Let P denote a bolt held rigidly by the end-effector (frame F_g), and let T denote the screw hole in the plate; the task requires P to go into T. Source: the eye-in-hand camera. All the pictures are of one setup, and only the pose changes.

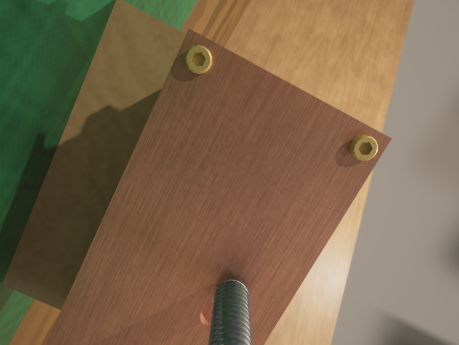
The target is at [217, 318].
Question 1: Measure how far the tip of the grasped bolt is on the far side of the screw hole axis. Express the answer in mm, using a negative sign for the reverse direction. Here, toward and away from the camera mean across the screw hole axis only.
-9.3

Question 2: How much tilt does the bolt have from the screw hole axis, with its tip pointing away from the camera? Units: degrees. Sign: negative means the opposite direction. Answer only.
-0.2

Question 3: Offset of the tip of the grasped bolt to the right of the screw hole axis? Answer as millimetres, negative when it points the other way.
3.9

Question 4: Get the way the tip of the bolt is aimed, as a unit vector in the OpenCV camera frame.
[0.03, -0.22, 0.98]

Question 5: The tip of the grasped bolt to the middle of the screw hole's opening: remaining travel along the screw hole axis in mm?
1.9 mm

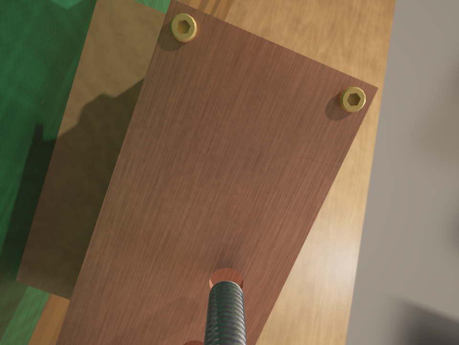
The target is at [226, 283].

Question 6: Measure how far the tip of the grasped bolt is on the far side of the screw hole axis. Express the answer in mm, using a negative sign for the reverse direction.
0.0

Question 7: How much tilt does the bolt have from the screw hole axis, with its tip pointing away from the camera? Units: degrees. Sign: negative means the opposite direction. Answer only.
0.1

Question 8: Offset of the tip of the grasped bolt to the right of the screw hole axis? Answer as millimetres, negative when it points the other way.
0.0

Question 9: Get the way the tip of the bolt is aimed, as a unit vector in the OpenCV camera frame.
[0.00, -0.21, 0.98]

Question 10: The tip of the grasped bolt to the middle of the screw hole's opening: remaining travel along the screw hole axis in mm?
6.1 mm

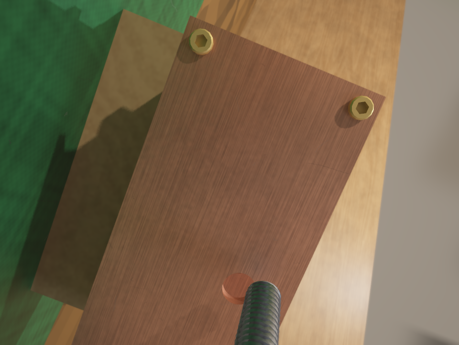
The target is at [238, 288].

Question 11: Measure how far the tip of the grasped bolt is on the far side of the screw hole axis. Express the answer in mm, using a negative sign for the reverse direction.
-1.7

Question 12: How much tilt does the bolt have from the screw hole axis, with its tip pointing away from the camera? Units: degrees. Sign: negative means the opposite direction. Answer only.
-4.7

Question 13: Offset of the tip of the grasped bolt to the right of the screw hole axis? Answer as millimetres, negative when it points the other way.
7.0

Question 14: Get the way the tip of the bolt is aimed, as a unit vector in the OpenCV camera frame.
[0.18, -0.23, 0.96]

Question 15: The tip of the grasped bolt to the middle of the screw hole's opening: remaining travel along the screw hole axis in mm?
7.7 mm

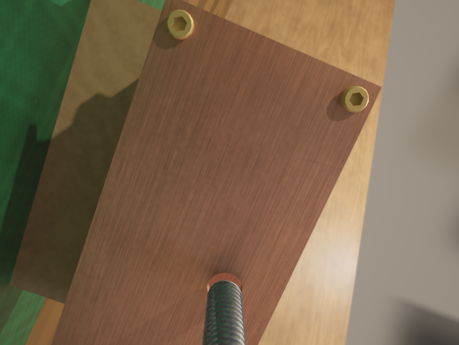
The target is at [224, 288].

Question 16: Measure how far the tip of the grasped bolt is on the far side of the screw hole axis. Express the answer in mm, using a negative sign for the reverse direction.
0.0

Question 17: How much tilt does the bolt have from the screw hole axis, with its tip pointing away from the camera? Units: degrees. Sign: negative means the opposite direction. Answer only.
0.0

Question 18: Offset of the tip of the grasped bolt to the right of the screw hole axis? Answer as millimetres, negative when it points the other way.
0.0

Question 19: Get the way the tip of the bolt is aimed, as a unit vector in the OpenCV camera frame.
[-0.01, -0.21, 0.98]

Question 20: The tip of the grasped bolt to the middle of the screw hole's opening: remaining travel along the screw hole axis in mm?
3.0 mm

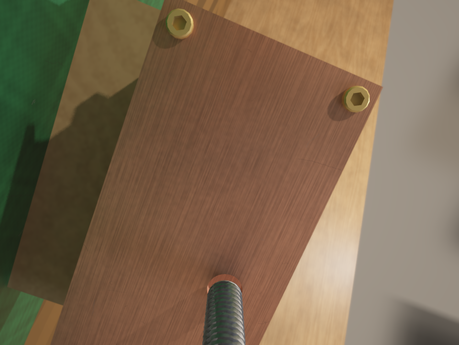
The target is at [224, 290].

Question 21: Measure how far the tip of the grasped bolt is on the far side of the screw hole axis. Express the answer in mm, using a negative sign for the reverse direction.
0.0

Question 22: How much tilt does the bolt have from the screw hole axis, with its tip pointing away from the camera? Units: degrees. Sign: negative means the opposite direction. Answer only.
-0.1

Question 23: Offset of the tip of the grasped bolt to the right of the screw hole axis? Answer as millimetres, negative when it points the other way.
0.0

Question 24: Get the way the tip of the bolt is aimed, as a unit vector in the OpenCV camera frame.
[-0.01, -0.21, 0.98]

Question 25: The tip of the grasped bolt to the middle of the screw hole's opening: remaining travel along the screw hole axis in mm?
2.2 mm

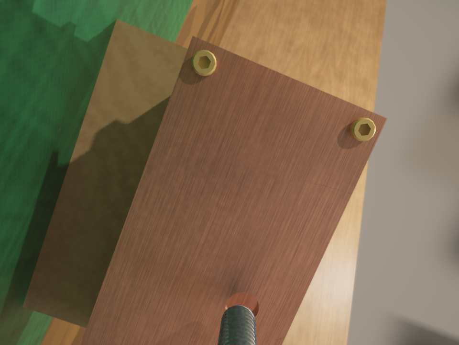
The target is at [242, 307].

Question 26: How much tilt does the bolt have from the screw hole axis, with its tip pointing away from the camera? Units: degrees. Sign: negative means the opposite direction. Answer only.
6.3

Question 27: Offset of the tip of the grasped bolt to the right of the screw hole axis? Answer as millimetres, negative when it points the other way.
-1.5

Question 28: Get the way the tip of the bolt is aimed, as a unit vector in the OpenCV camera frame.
[0.05, -0.06, 1.00]

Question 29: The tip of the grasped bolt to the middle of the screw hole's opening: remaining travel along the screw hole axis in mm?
6.3 mm

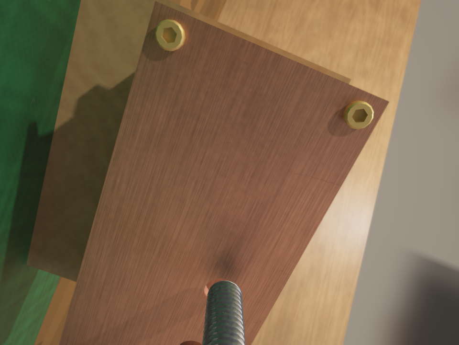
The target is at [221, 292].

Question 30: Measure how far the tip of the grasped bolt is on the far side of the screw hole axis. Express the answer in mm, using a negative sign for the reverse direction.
-3.8

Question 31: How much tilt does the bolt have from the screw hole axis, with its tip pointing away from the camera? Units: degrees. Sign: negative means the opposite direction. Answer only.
8.4

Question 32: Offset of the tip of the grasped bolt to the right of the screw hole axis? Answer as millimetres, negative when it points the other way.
1.1

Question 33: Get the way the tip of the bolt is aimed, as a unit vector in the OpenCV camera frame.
[-0.01, -0.21, 0.98]

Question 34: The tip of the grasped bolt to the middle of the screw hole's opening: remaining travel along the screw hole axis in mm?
5.2 mm

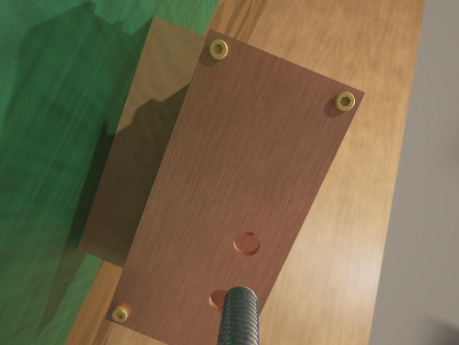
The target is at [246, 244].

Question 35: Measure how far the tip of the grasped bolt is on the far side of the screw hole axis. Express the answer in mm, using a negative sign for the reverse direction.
2.1

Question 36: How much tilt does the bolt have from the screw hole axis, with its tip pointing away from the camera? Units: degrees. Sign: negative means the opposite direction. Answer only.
0.1

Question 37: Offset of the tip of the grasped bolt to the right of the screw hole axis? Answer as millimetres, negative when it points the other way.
-0.7

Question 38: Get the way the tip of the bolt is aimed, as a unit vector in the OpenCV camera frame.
[0.07, -0.18, 0.98]

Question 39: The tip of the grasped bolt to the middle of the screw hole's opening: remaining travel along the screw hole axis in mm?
35.8 mm
